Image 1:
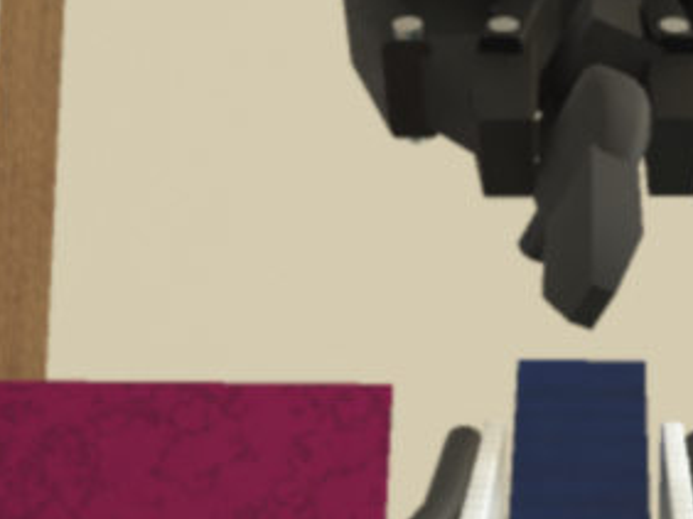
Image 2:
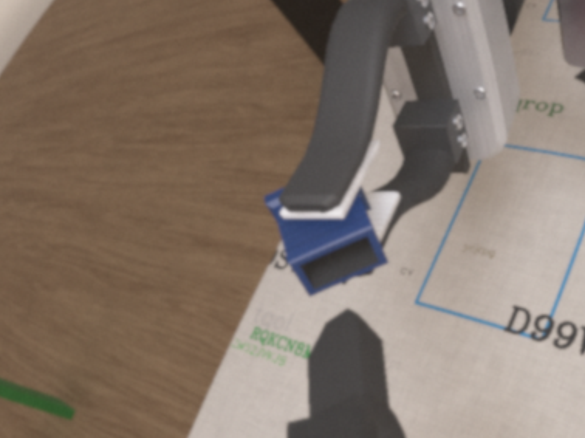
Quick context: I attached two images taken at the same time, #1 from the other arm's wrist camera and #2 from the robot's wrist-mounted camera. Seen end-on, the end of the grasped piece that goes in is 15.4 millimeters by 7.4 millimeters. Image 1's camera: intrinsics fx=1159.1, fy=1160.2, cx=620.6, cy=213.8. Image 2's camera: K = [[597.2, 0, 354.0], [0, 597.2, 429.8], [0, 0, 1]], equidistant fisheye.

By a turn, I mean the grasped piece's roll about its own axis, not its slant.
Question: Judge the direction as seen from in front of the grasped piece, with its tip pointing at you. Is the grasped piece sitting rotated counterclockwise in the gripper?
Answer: No
